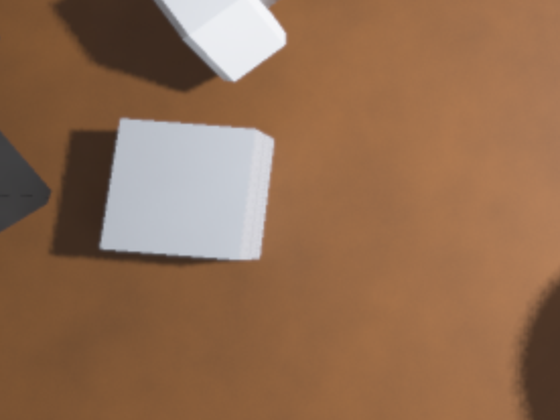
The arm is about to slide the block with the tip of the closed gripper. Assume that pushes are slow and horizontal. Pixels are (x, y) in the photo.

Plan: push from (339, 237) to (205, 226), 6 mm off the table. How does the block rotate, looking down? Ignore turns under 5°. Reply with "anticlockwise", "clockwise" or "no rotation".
clockwise

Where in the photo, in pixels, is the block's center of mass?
(192, 190)

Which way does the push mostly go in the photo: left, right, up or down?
left
